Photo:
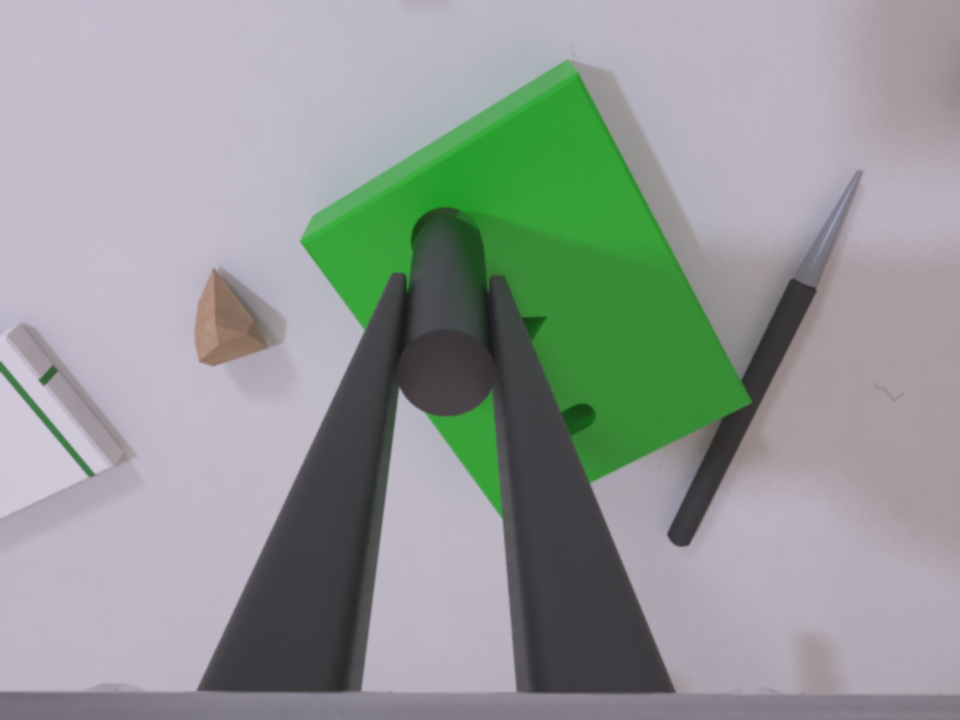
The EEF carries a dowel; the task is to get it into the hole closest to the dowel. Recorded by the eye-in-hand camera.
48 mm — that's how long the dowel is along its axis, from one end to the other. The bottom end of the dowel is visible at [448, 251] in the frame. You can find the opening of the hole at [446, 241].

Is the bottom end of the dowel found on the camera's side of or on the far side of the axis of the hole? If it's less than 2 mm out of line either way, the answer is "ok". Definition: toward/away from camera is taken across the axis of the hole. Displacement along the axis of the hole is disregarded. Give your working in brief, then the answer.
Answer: Tip at [448, 251], hole at [446, 241]
Gap along the axis ≈ 8.3 mm
Pushed straight in, it lands at [449, 236]
Its miss has a component of 4.7 px towards the camera
Scale that way ≈ 5.06 px/mm
Offset = 4.7 / 5.06 = 0.9 mm
=> ok
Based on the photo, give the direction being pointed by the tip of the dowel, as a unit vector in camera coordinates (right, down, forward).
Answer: [-0.03, -0.44, 0.90]
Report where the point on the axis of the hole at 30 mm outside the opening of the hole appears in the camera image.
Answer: [444, 302]
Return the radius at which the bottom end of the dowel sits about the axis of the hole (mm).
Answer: 1.1
